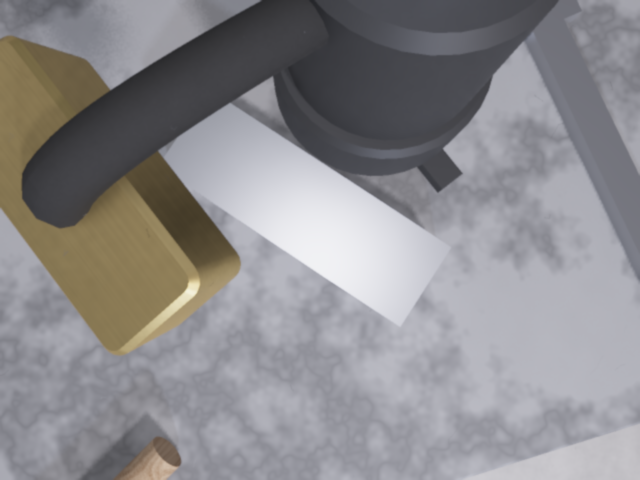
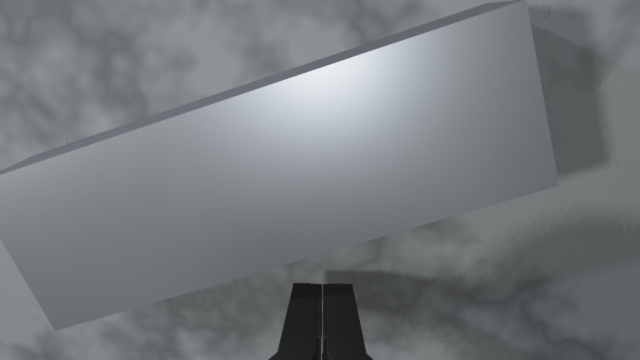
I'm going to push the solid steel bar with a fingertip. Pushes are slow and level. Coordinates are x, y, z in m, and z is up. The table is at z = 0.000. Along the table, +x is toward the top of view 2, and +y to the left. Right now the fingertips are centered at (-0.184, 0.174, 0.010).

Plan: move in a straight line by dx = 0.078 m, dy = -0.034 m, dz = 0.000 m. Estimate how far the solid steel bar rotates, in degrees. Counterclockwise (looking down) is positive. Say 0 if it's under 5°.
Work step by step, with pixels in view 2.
The push goes from (322, 301) to (459, 36).
In view 2, it goes mostly up.
The center of mass is at (267, 169). Projected to the push's height, it's at (269, 165).
The push's line passes right of the center of mass.
Pushing up, right of the center of mass, turns it counterclockwise.
Answer: 29

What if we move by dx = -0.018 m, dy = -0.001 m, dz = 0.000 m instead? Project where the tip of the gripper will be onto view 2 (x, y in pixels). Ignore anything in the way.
(325, 348)

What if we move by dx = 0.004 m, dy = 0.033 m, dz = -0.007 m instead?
(219, 277)

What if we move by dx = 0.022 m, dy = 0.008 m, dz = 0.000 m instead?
(296, 236)
